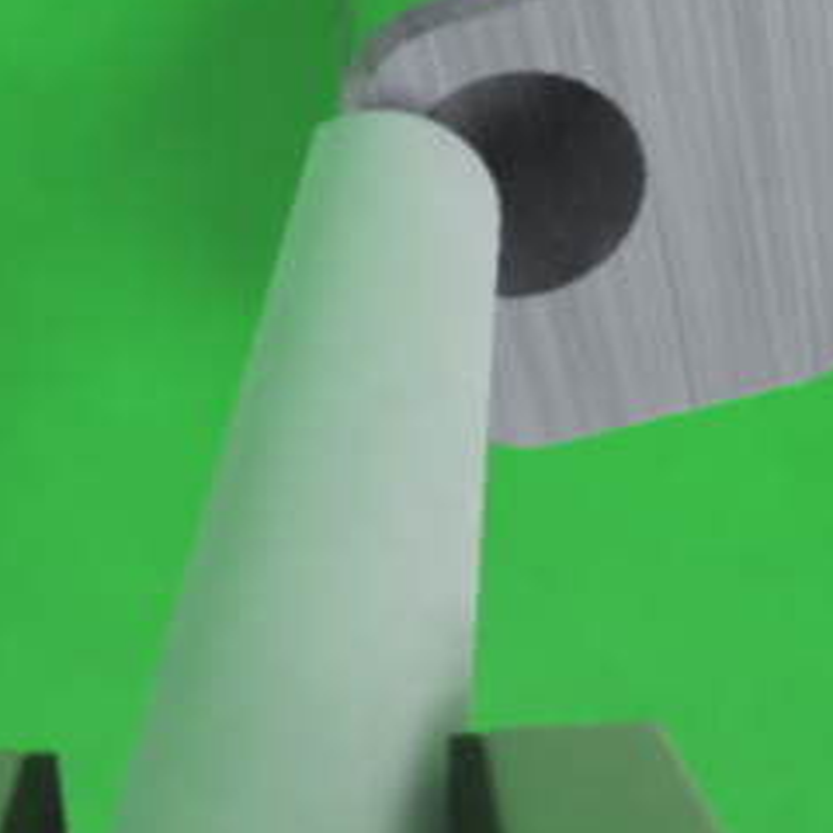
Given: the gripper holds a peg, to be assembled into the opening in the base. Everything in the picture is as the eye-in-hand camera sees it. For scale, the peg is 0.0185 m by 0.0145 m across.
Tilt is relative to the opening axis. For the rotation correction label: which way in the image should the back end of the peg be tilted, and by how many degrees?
Right, 9°
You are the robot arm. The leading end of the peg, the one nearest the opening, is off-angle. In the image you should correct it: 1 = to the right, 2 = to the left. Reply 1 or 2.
2
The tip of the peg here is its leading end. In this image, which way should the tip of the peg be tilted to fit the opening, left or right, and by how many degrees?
Left, 9 degrees
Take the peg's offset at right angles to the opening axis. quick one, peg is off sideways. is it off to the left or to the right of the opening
to the left
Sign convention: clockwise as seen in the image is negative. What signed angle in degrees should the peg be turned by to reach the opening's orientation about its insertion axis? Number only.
16
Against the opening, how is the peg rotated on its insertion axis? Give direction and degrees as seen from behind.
Clockwise 16°
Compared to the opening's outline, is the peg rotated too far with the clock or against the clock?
with
